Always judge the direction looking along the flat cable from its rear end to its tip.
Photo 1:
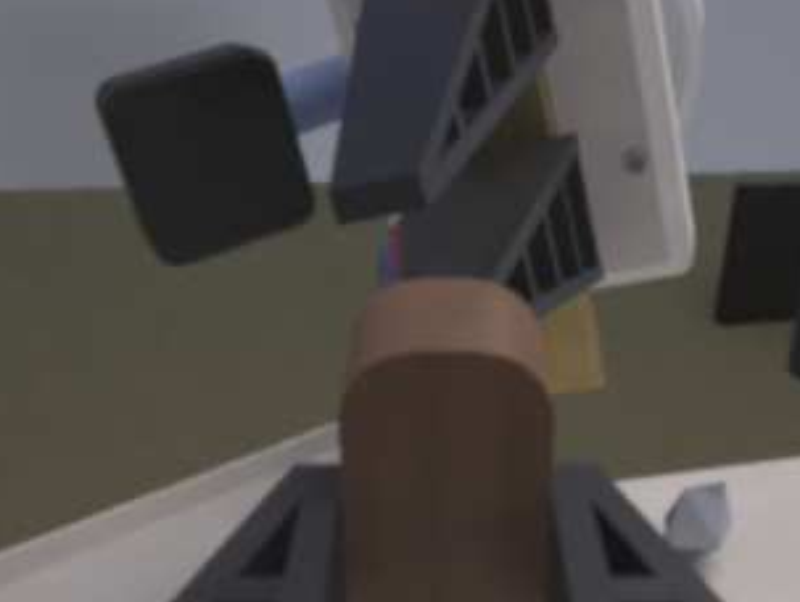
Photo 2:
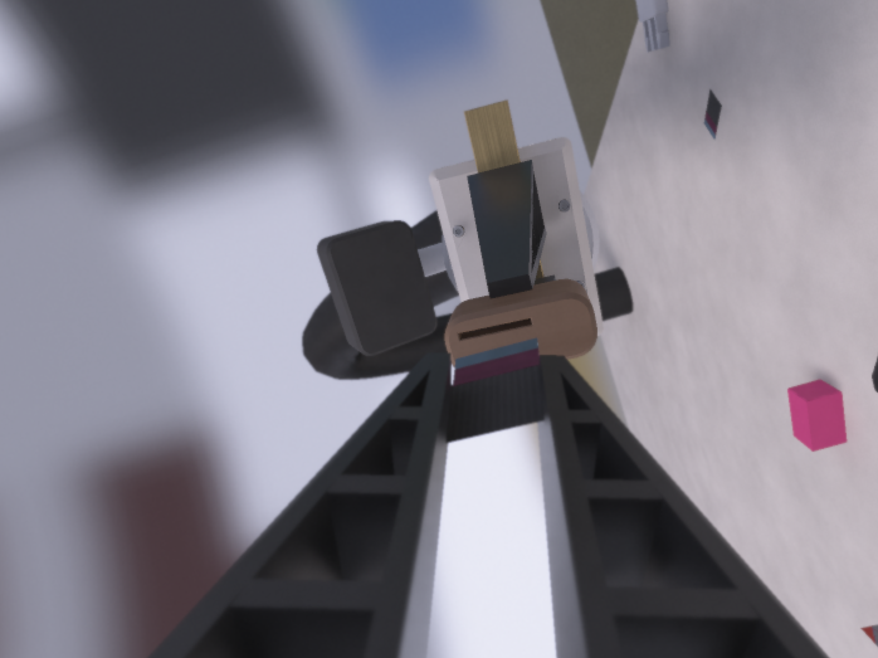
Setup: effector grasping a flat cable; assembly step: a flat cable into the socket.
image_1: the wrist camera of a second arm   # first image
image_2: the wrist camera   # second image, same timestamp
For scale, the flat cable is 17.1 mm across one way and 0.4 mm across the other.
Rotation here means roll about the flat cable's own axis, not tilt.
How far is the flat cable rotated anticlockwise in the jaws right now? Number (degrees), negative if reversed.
+18
